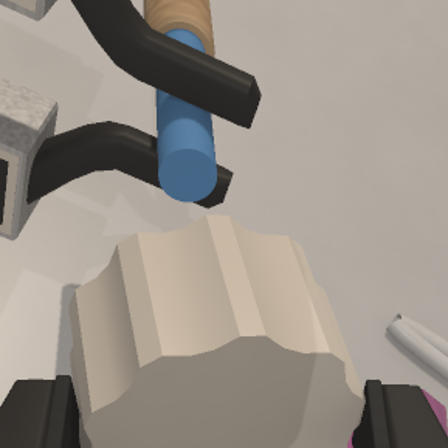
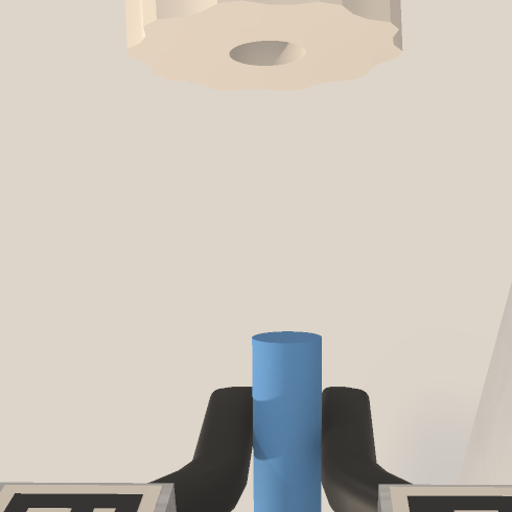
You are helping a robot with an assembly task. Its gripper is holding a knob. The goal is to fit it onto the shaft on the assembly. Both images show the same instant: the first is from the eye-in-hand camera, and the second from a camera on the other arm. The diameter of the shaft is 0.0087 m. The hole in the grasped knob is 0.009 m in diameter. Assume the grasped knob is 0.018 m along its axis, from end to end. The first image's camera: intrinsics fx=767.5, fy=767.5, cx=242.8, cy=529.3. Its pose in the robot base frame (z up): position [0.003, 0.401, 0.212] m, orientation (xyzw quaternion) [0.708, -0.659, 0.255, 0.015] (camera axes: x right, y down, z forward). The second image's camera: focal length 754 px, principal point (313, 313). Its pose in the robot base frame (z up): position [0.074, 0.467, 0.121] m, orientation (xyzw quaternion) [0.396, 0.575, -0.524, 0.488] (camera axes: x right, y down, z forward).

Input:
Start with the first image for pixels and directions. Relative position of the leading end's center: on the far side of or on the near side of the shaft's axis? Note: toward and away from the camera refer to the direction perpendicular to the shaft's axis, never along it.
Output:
near side
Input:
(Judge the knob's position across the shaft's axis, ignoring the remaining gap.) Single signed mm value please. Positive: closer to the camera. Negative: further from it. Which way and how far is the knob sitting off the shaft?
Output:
2.2
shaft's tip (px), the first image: (187, 176)
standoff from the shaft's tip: 33.8 mm
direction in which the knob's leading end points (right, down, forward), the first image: [-0.20, -0.84, 0.51]
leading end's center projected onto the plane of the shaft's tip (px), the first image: (187, 162)
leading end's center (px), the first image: (198, 329)
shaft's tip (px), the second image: (286, 337)
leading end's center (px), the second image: (267, 53)
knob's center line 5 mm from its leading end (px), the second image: (265, 10)
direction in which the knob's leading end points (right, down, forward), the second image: [0.04, 1.00, 0.02]
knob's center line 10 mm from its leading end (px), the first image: (213, 390)
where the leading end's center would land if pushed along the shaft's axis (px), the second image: (269, 337)
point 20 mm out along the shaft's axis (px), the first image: (193, 267)
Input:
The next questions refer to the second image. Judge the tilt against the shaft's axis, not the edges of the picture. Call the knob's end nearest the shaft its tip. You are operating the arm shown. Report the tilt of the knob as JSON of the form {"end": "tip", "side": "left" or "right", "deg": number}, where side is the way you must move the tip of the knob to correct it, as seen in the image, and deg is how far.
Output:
{"end": "tip", "side": "left", "deg": 2.2}
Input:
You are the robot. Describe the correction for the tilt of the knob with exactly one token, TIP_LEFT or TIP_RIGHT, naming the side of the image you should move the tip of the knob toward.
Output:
TIP_LEFT
